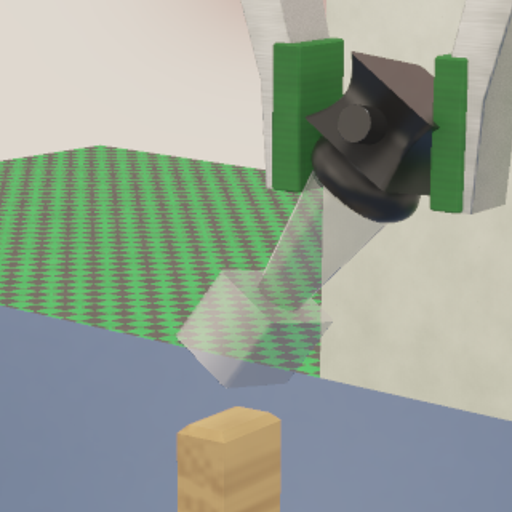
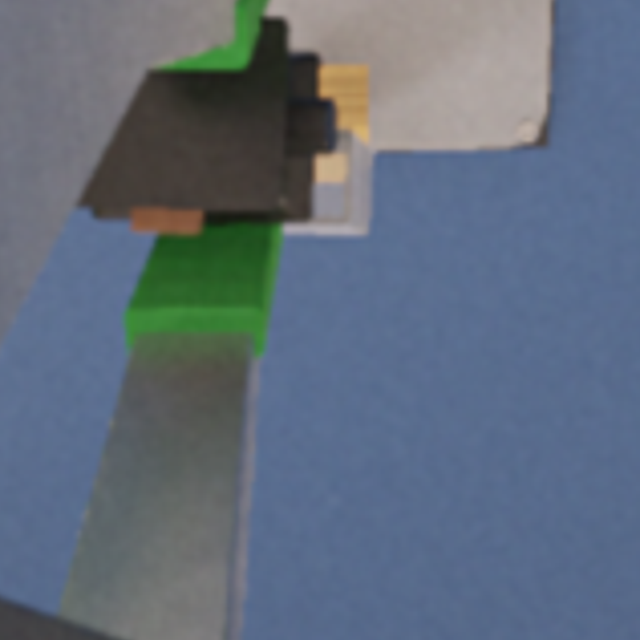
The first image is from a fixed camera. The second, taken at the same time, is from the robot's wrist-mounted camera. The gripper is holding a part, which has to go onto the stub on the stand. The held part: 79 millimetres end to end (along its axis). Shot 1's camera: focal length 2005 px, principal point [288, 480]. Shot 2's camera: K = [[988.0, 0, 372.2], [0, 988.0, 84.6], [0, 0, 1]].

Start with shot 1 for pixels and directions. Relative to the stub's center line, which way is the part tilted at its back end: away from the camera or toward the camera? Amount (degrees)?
12° toward

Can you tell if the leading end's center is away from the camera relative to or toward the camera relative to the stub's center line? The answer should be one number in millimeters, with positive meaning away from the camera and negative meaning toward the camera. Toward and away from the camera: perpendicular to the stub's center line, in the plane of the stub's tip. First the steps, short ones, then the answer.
Shot 1: leading end at [231, 360], stub at [229, 418]
Shot 2: leading end at [304, 188], stub at [317, 158]
Let g be the gap along the axis, d the offset away from shot 1's camera, and s the offset to the right in shot 1
s ≈ 0.4 mm
In shot 1 it looks 13.8 mm out along the axis: 0.96 g + 0.28 d = 13.8
In shot 2 it looks -1.9 mm across the axis (right is positive): -0.73 d - 0.69 s = -1.9
Solving: g = 13.7 mm, d = 2.2 mm
Answer: 2.2

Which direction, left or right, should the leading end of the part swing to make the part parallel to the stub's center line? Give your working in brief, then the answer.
Leading end at [231, 360]
50 mm back along its center line: [352, 195]
If it were straight, that would be at [232, 149]
The difference has a component of 119.5 px right
At about 4.38 px/mm, that's 119.5 / 4.38 = 27.3 mm
Its back end leans asin(27.3 / 50) = 33° that way, so its leading end points left
Answer: right

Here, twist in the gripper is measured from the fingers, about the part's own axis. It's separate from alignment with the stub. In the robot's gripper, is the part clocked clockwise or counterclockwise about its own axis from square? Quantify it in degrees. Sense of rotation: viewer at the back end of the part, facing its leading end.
4° counterclockwise

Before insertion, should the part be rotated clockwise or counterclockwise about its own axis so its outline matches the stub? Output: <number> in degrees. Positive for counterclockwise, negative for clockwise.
0

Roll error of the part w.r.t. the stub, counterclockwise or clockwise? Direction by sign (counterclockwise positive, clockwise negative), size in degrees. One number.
0
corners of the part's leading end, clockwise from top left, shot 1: [173, 335], [237, 333], [288, 384], [225, 389]
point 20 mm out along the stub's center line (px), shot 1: [229, 336]
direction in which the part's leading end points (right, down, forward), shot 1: [-0.56, 0.73, 0.40]
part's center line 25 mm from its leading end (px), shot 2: [271, 171]
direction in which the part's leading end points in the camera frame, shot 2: [0.18, 0.23, 0.96]
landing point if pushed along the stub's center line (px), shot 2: [308, 162]
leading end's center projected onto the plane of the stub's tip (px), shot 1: [231, 415]
